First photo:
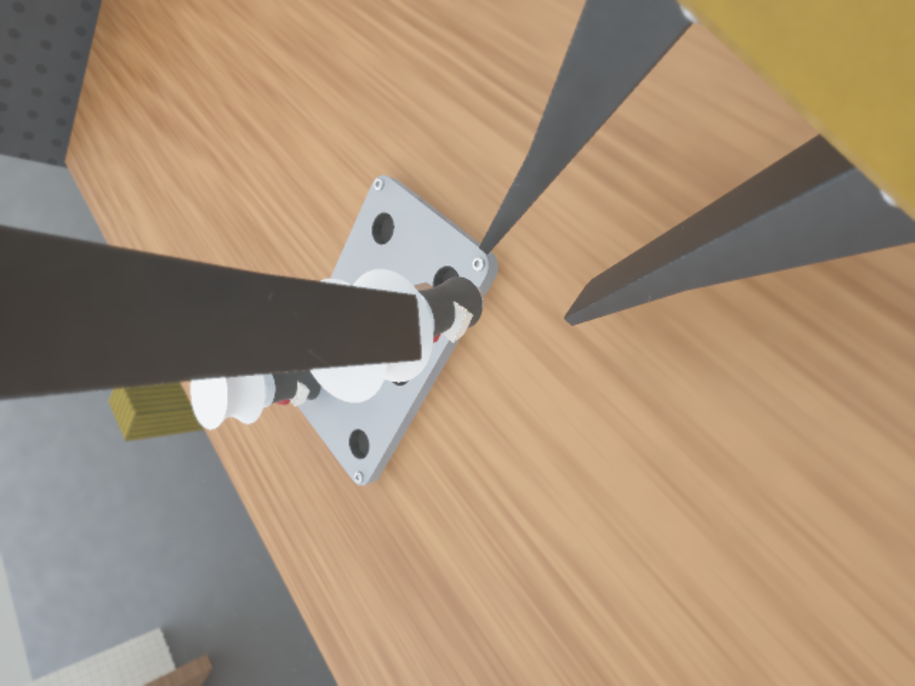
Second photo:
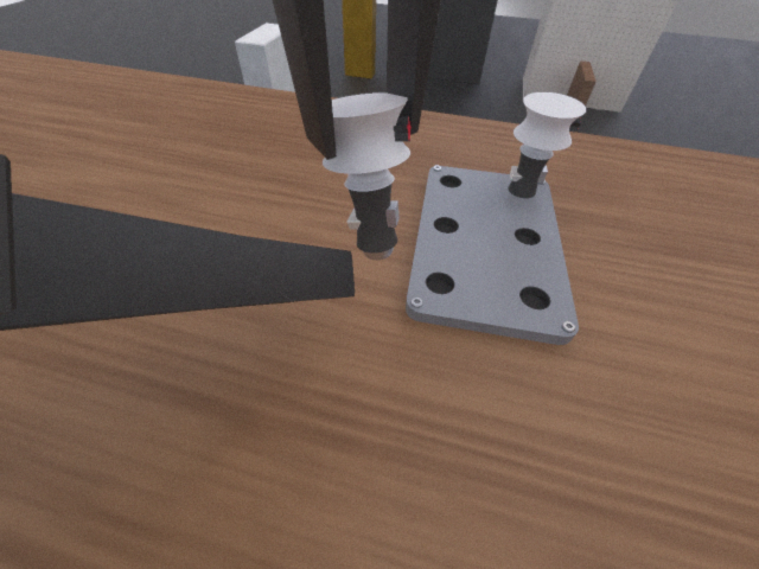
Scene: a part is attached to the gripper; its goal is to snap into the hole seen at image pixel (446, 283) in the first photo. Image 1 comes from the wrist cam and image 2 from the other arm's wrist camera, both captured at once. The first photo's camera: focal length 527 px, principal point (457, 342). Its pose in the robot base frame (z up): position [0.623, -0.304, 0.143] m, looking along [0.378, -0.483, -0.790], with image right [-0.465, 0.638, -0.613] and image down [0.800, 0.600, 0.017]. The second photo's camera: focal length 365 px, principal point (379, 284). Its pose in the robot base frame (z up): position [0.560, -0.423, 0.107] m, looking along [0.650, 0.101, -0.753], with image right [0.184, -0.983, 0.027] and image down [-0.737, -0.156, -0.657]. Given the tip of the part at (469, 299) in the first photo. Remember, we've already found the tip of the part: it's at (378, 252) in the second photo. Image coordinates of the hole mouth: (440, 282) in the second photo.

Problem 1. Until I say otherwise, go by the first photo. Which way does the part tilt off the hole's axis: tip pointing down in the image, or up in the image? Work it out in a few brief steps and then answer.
Tip at (469, 299)
20 mm back along its center line: (436, 310)
If it were straight, that would be at (433, 297)
The difference has a component of 13.2 px down in the image
At about 3.0 px/mm, that's 13.2 / 3.0 = 4.4 mm
Its back end leans asin(4.4 / 20) = 13° that way, so its tip points up in the image
Final answer: Up
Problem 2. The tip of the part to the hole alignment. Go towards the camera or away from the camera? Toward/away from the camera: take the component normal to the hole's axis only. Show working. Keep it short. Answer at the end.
The first photo: tip at (469, 299), hole at (446, 283)
The second photo: tip at (378, 252), hole at (440, 282)
Let g be the gap along the axis, d the offset away from the first photo's camera, and s the offset downward in the first photo
s ≈ 5.5 mm
In the first photo it looks -9.1 mm out along the axis: 0.63 g + 0.77 d - 0.01 s = -9.1
In the second photo it looks -30.6 mm across the axis (right is positive): 0.83 d - 0.56 s = -30.6
Solving: g = 26.2 mm, d = -33.2 mm
Final answer: Away
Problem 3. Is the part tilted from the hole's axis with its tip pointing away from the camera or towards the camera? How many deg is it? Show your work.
Tip at (469, 299)
20 mm back along its center line: (436, 310)
If it were straight, that would be at (433, 297)
The difference has a component of 3.0 px towards the camera
At about 2.29 px/mm, that's 3.0 / 2.29 = 1.3 mm
Its back end leans asin(1.3 / 20) = 4° that way, so its tip points away from the camera
Final answer: 4° away
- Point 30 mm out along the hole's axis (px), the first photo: (398, 278)
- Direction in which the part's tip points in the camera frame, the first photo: [0.57, -0.24, 0.79]
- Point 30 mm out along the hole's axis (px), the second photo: (449, 240)
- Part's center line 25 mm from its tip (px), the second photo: (372, 203)
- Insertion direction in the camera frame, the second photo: [-0.03, 0.66, 0.75]
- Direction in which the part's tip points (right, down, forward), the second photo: [0.11, 0.78, 0.61]
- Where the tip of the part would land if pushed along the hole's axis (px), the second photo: (377, 289)
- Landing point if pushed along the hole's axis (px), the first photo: (508, 302)
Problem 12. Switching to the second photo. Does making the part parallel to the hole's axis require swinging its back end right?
Yes
